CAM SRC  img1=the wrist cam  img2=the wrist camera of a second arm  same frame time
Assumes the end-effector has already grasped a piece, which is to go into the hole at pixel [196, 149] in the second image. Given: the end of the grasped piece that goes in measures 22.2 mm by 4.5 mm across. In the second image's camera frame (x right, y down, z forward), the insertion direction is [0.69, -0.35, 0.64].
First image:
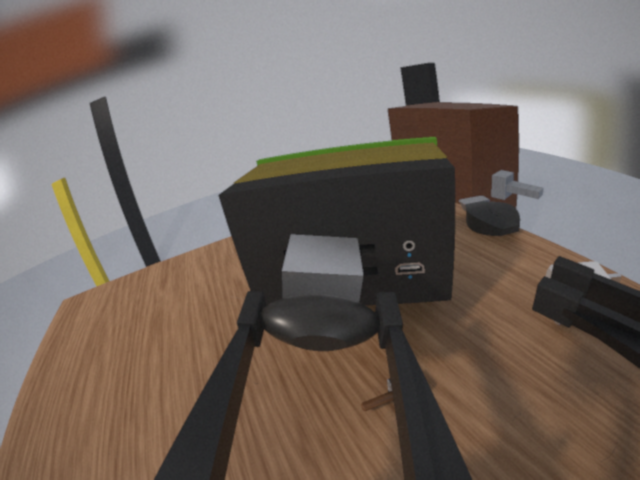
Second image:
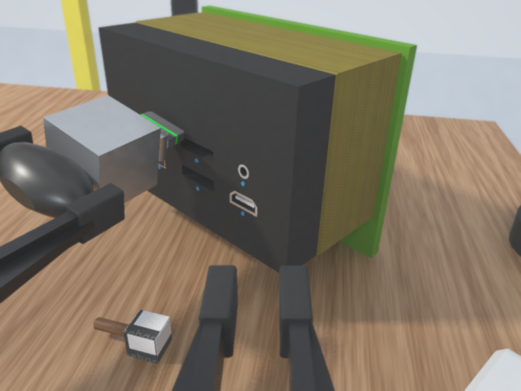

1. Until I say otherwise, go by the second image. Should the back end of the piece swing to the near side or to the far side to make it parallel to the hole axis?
Far side

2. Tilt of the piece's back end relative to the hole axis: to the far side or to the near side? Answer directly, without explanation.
Near side

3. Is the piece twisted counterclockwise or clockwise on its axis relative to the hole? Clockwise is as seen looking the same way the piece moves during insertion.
Clockwise

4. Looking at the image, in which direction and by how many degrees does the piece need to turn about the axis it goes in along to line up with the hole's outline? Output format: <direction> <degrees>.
counterclockwise 13

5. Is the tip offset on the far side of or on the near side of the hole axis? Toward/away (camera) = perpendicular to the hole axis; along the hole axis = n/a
Far side
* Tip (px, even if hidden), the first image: (323, 242)
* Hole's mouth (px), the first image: (354, 249)
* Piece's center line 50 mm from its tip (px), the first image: (320, 301)
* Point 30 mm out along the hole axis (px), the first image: (348, 280)
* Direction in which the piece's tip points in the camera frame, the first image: [0.02, -0.49, 0.87]
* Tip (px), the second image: (167, 125)
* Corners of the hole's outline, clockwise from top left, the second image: (179, 135), (213, 151), (213, 163), (180, 146)
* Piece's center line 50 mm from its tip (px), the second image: (74, 167)
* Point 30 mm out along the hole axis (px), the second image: (139, 170)
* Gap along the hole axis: 3.5 mm
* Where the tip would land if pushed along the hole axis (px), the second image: (173, 123)
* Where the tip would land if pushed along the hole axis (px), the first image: (324, 239)
